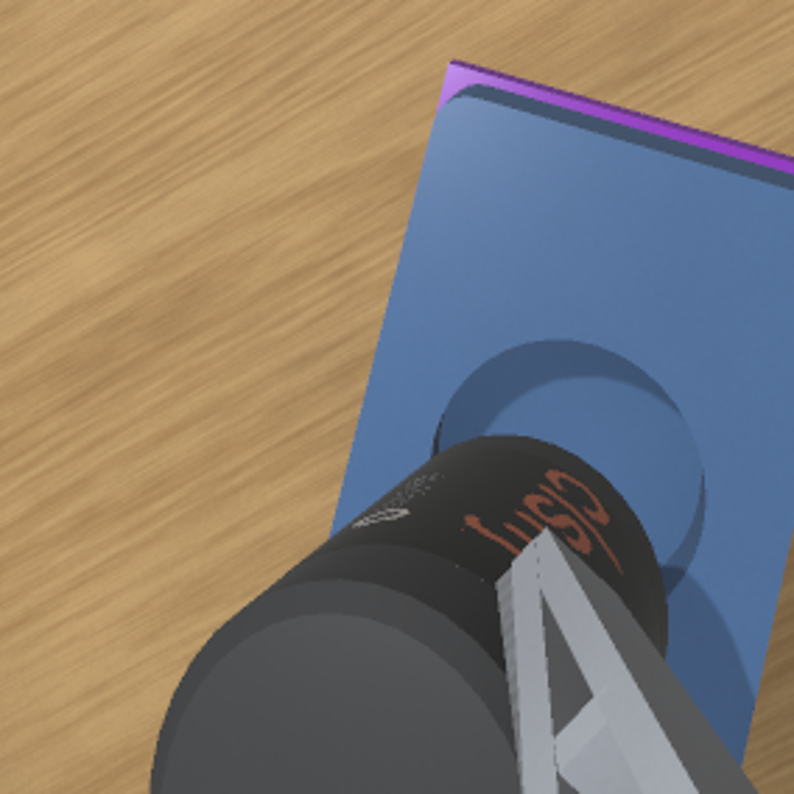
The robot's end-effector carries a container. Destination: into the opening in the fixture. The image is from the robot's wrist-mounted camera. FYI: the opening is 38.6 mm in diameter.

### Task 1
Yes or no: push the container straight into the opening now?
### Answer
No. Swing the container's back end 9° to the right and 6° away from the viewer, pivoting on its leading end. Shift the container 4 mm to the right and 5 mm toward the viewer. Then push it straight in.
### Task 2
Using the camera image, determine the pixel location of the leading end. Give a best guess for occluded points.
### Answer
x=519, y=596
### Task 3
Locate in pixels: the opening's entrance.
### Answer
x=565, y=484
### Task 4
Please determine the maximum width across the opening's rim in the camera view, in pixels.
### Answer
300
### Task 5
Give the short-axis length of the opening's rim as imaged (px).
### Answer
269
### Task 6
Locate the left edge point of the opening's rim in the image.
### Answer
x=431, y=452
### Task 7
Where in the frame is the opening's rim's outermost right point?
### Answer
x=704, y=517
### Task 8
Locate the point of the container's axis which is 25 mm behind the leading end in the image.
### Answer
x=468, y=668
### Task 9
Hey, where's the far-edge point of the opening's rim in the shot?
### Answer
x=545, y=629
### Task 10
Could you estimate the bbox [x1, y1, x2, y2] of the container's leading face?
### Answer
[393, 449, 652, 752]
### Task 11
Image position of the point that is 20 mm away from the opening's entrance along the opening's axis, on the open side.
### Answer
x=558, y=545
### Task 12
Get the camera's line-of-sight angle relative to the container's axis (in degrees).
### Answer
20
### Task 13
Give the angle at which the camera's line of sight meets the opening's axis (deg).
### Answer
20
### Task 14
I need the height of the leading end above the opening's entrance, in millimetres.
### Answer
25
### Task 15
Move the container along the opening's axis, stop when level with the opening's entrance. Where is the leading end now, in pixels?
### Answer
x=532, y=514
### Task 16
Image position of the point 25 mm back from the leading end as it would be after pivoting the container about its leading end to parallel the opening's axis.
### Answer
x=501, y=705
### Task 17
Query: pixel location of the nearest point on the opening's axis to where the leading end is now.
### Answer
x=556, y=561
